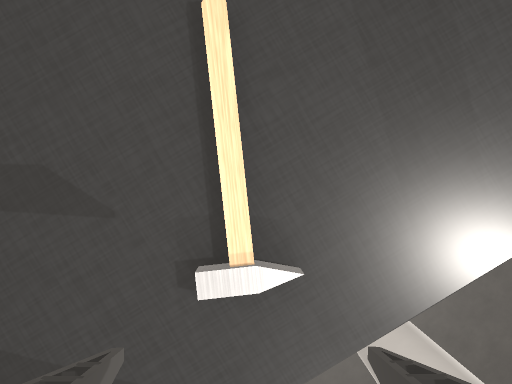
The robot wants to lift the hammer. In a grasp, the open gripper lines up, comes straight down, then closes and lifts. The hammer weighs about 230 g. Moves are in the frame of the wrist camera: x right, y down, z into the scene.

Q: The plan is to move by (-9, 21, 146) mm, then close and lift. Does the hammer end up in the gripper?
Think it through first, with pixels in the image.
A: Open fingertips: (184, 293) and (295, 293)
Their height above the table: 8 mm
Way in: clear.
The fingers overlap it by 12 mm from their tips.
They meet a corner or a slope.
That's too steep for friction to hold.
Answer: No.
